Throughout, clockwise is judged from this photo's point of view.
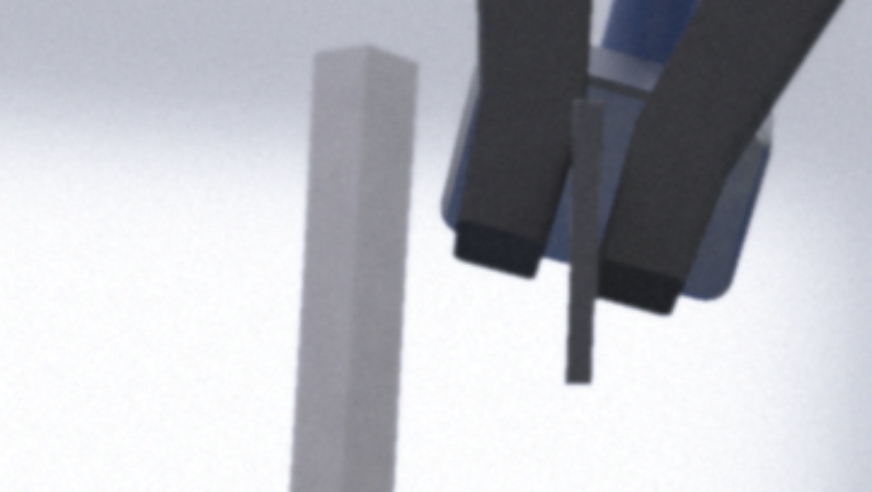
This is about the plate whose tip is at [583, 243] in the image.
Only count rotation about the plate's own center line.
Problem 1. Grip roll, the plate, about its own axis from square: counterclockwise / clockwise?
Counterclockwise
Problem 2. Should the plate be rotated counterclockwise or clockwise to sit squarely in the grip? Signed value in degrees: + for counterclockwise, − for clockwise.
-13
